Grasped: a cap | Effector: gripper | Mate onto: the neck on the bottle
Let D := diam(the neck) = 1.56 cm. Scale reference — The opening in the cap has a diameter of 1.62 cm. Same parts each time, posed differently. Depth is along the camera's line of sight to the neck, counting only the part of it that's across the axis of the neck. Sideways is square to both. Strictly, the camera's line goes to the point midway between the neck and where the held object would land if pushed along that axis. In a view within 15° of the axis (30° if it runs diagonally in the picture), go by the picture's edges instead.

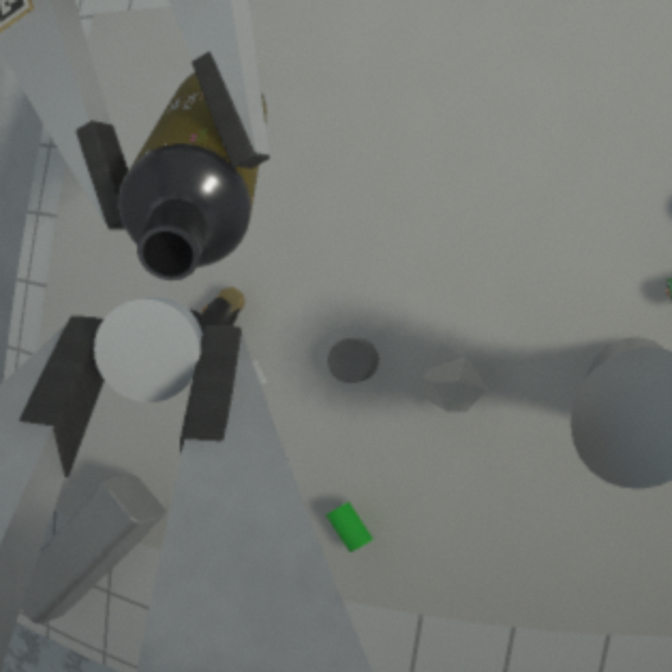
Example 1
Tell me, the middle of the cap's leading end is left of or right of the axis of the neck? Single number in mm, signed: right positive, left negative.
4

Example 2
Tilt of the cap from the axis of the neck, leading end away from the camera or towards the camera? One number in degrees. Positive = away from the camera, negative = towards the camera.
31.6

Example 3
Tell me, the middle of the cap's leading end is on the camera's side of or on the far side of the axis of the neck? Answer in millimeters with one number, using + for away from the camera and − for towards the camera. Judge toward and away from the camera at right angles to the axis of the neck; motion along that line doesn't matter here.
4

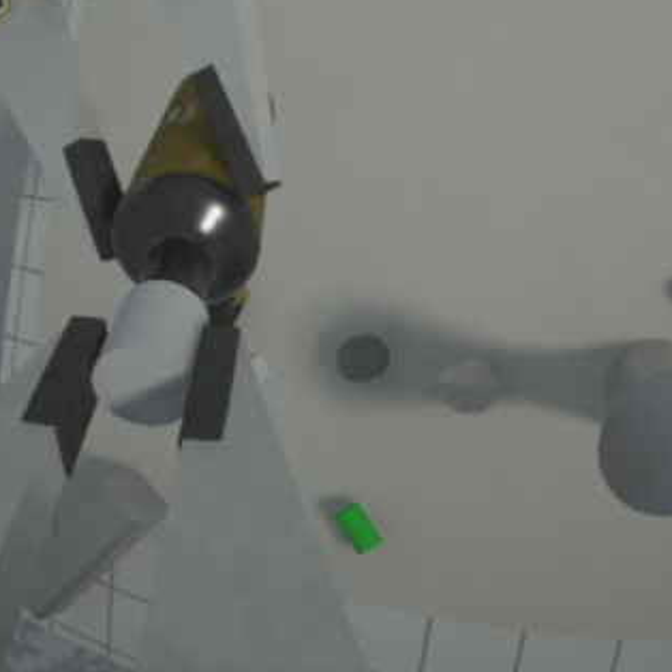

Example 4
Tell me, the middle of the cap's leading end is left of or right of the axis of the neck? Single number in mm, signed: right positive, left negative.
0

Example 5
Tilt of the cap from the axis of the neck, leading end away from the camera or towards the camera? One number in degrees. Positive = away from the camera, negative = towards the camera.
3.2

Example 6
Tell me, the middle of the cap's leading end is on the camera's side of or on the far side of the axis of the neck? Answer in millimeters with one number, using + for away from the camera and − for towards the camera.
0

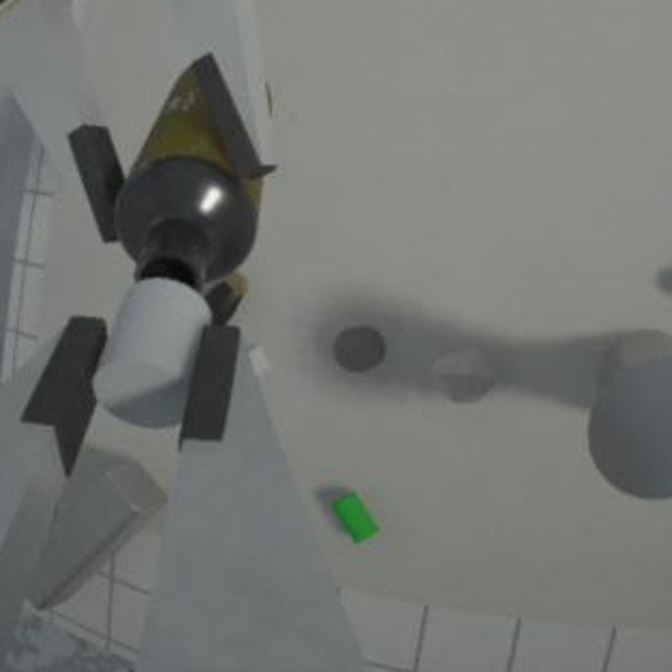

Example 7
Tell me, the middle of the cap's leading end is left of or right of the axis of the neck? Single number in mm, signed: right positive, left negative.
2

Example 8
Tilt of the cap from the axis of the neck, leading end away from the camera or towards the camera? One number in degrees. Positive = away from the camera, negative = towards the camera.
-5.1

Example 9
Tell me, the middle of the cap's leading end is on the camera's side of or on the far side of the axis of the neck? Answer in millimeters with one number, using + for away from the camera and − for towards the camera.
-1

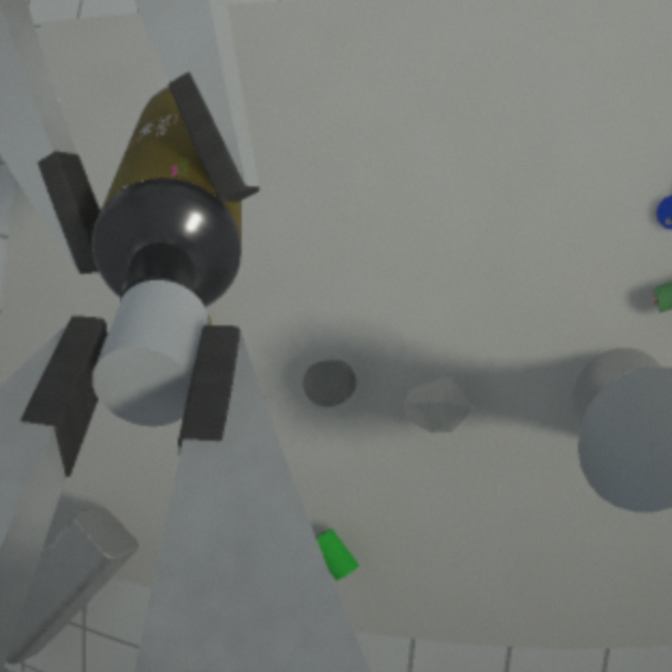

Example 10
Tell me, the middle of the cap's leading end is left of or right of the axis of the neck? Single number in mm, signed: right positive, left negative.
2

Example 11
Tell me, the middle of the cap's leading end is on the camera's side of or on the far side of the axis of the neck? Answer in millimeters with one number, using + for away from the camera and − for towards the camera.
0

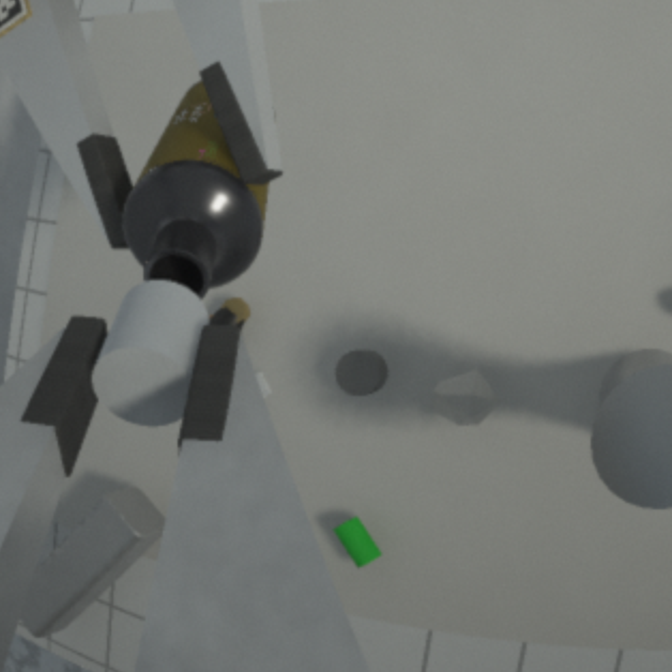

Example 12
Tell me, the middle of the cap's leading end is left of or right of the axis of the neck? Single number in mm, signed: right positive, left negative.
0

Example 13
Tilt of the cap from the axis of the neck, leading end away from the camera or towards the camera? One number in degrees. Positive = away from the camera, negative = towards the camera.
0.0

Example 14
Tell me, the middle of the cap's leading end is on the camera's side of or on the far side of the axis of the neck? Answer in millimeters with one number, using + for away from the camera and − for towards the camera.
0
